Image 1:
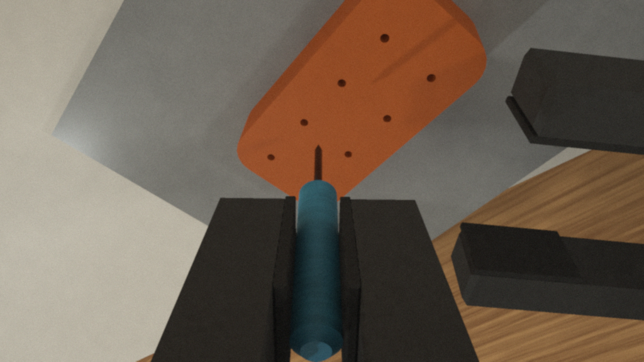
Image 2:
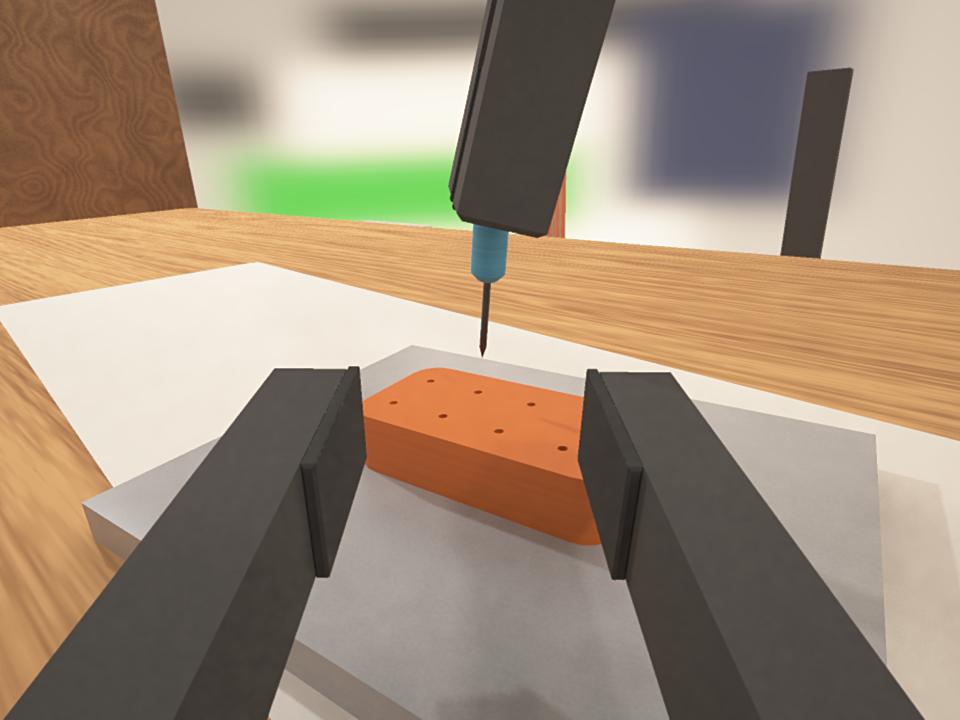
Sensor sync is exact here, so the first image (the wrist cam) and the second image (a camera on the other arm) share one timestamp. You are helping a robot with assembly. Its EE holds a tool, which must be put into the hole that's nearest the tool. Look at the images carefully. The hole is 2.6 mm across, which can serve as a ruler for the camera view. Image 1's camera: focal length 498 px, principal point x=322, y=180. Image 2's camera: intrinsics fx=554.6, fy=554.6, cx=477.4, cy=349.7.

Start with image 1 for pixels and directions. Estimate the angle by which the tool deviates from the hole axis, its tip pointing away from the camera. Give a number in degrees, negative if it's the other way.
6
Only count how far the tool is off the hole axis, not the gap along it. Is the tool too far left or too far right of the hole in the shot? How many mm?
Right, 5.5 mm
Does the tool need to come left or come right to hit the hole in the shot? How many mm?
Left, 5.5 mm
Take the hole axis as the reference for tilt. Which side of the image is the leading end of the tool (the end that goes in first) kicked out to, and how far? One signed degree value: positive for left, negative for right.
4°
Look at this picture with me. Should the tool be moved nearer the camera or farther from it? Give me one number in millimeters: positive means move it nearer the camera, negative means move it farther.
-2.0 mm
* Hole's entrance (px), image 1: x=304, y=122
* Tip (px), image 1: x=318, y=145
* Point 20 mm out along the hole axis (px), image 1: x=296, y=160
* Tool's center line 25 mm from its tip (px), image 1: x=317, y=194
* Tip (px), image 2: x=482, y=357
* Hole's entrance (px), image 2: x=478, y=392
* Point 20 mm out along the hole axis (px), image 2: x=475, y=330
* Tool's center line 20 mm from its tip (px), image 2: x=486, y=292
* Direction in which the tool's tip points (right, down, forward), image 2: [-0.06, 0.91, 0.41]
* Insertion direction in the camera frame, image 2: [0.04, 0.94, 0.34]
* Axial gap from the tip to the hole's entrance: 13.6 mm
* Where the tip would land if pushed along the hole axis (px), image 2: x=483, y=399
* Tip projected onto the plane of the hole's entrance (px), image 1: x=322, y=120
